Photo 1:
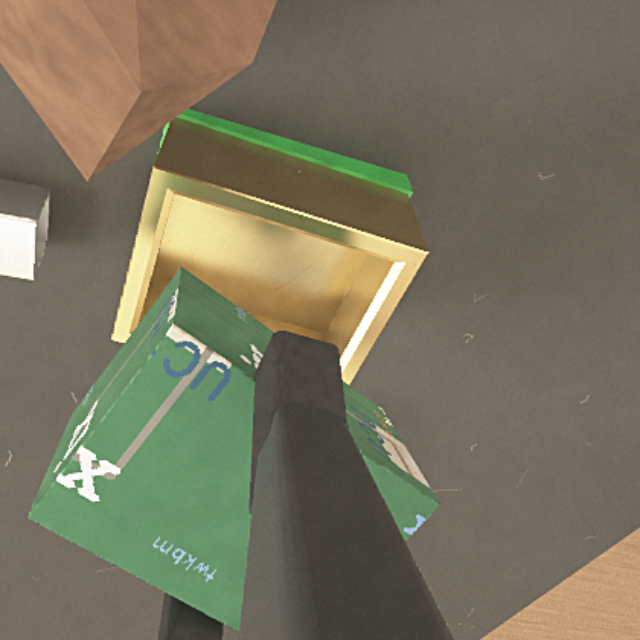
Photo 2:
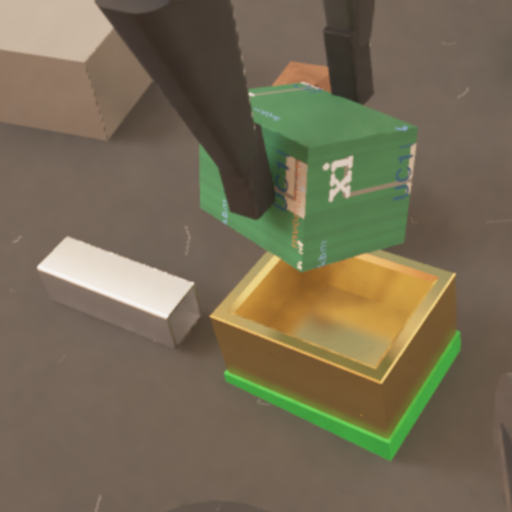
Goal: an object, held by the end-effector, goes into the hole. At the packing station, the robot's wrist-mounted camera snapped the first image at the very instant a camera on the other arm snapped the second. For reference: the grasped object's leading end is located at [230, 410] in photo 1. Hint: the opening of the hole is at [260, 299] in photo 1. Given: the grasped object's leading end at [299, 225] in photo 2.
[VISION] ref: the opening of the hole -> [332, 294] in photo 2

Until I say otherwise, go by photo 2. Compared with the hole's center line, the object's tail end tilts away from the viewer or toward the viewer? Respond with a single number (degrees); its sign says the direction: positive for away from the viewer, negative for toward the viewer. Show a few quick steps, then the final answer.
If it were straight, the object would be seen about 50° from end-on
It's seen about 67° from end-on
Its tail end leans 67 - 50 = 17° away from the viewer, so its leading end points toward the viewer
So: +17
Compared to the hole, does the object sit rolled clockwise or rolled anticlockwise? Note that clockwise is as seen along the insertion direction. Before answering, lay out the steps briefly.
Across its leading end, its midline runs from [247, 238] to [347, 213]
Matched to the hole, that would run from [262, 245] to [332, 207]
So it's rolled about 20° clockwise
So: Clockwise
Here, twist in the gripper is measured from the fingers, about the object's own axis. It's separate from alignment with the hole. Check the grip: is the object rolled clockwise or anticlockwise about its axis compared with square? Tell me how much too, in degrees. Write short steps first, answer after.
Across its leading end, its midline runs from [247, 238] to [347, 213]
Square in the fingers, that would run from [262, 245] to [332, 207]
So it's rolled about 20° clockwise
So: 20° clockwise
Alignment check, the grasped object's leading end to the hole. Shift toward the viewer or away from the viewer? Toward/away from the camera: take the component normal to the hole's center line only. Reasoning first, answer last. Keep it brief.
Photo 2: leading end at [299, 225], hole at [332, 294]
Photo 1: leading end at [230, 410], hole at [260, 299]
Let g be the gap along the axis, d the offset away from photo 2's camera, and s the offset to the right in photo 2
s ≈ -6.7 mm
In photo 2 it looks 23.1 mm out along the axis: 0.7 g + 0.71 d + 0.01 s = 23.1
In photo 1 it looks 24.2 mm out along the axis: 0.59 g - 0.75 d - 0.3 s = 24.2
Solving: g = 35.1 mm, d = -2.0 mm
So: Away
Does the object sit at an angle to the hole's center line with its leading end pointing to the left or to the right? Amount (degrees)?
13° left
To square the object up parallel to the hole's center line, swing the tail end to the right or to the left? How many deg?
13° left
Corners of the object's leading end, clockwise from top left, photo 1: [181, 266], [381, 407], [271, 532], [72, 412]
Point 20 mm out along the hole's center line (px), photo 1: [257, 350]
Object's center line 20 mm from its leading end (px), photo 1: [234, 458]
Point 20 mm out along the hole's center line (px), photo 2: [325, 252]
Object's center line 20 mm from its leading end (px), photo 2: [302, 164]
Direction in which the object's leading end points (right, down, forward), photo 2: [-0.07, 0.87, 0.50]
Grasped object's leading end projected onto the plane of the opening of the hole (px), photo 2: [314, 301]
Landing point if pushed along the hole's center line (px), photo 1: [238, 312]
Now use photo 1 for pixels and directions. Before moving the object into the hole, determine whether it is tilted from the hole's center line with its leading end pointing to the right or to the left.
Left
